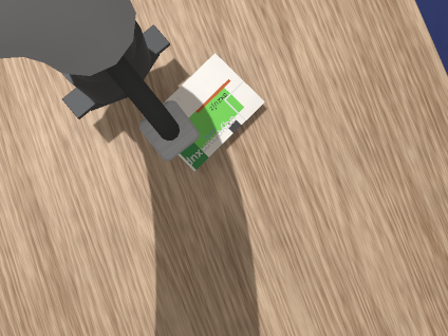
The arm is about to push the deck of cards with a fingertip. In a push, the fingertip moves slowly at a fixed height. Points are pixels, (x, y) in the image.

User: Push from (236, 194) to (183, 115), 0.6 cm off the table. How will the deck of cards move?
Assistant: It slides, and turns clockwise by about 25° (seen from above).
